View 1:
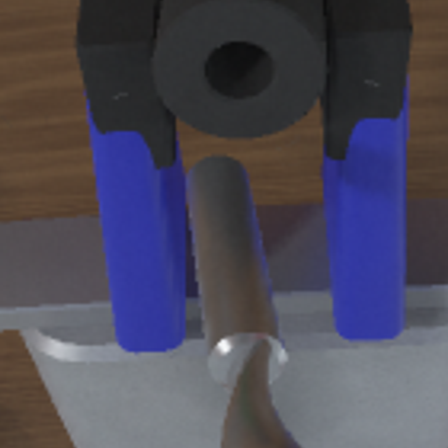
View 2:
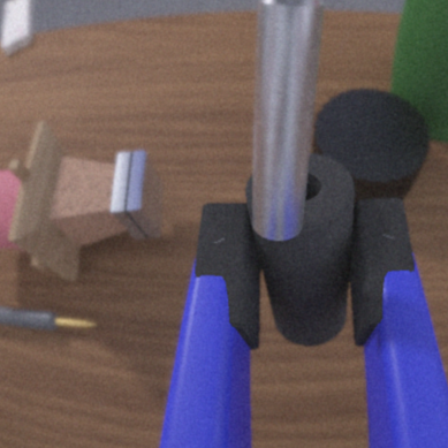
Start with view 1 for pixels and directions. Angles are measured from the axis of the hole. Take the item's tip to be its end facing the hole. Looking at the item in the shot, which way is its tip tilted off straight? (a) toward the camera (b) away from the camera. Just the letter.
b
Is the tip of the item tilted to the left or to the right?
The tip is tilted to the left.
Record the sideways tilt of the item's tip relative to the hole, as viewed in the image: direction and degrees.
Left, 7°
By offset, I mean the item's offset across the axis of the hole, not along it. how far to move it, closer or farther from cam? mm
closer, 12 mm
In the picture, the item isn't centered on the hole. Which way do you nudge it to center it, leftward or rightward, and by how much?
Rightward, 2 mm
